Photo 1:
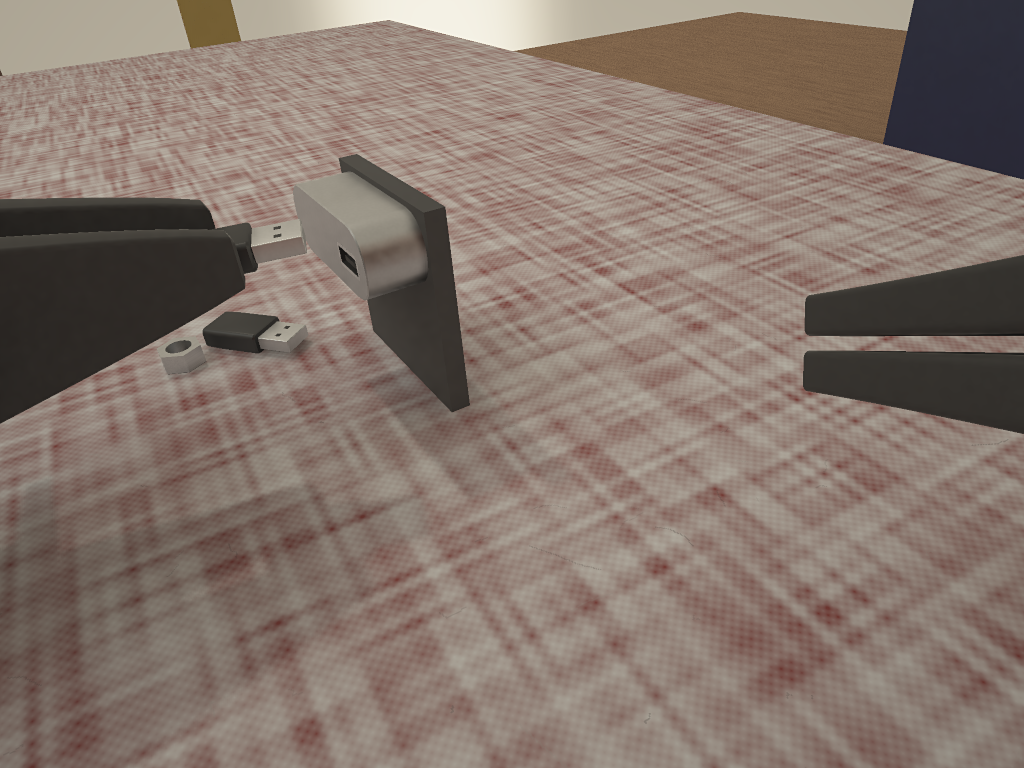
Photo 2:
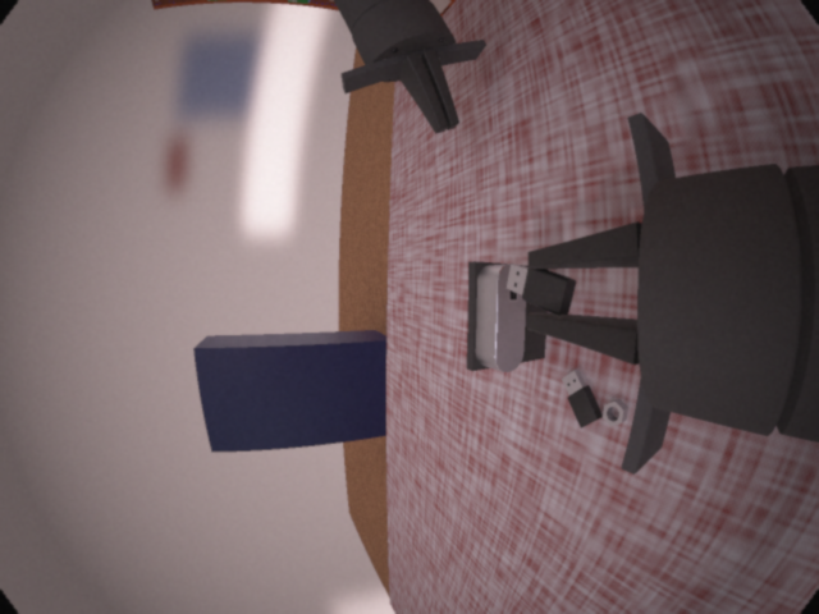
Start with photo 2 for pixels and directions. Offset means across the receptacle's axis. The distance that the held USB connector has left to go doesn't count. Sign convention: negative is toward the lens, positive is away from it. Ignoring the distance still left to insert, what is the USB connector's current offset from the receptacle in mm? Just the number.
-11.6
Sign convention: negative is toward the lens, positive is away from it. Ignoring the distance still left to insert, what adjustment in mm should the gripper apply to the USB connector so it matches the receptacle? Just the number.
11.6
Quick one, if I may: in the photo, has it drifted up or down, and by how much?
Up, 5.8 mm
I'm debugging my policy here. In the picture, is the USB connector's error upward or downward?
Upward
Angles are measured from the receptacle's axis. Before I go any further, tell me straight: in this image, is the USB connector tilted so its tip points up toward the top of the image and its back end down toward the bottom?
Yes
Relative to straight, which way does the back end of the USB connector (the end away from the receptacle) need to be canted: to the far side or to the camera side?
Camera side
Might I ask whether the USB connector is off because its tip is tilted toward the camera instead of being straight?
Yes
